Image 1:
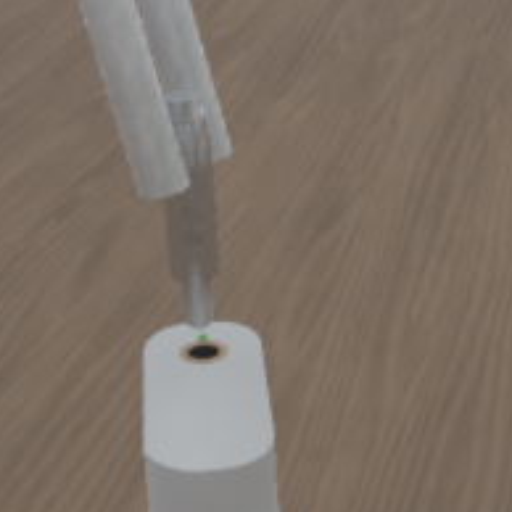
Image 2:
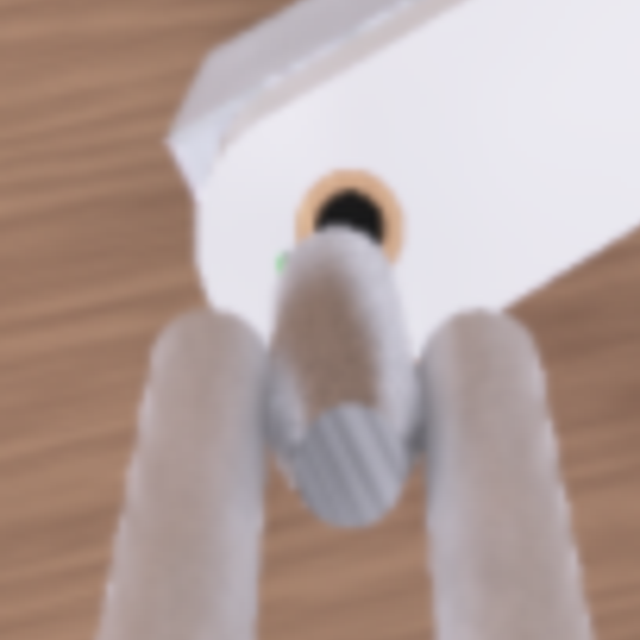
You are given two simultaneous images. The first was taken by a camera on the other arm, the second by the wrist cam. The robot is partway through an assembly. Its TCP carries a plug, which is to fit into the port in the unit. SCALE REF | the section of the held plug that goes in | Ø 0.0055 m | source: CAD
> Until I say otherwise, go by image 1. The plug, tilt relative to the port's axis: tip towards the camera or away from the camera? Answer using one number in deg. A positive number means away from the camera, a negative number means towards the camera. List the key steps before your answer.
If it were straight, the plug would be seen about 63° from end-on
It's seen about 62° from end-on
Its back end leans 63 - 62 = 1° towards the camera, so its tip points away from the camera
So: +1
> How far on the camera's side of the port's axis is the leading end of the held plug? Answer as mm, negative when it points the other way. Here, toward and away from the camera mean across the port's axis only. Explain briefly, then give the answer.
Image 1: tip at [199, 324], port at [203, 352]
Image 2: tip at [333, 261], port at [349, 228]
Let g be the gap along the axis, d the offset away from image 1's camera, and s the offset to the right in image 1
s ≈ -0.5 mm
In image 1 it looks 5.4 mm out along the axis: 0.88 g + 0.47 d = 5.4
In image 2 it looks -1.5 mm across the axis (right is positive): -0.9 d - 0.43 s = -1.5
Solving: g = 5.1 mm, d = 1.9 mm
So: -1.9
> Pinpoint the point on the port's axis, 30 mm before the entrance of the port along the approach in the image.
[193, 206]
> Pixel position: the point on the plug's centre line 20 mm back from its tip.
[191, 228]
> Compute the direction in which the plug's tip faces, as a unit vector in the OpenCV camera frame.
[0.07, 0.88, 0.48]
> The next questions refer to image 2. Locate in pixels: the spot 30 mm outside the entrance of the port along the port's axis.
[355, 332]
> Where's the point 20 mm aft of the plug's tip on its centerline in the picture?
[339, 333]
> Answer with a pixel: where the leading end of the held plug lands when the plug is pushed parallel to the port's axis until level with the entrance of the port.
[333, 245]
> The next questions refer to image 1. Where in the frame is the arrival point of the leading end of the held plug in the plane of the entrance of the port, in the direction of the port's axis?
[201, 347]
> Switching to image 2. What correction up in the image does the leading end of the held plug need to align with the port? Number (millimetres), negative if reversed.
+1.3
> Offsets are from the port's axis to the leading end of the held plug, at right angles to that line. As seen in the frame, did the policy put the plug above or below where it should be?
Below
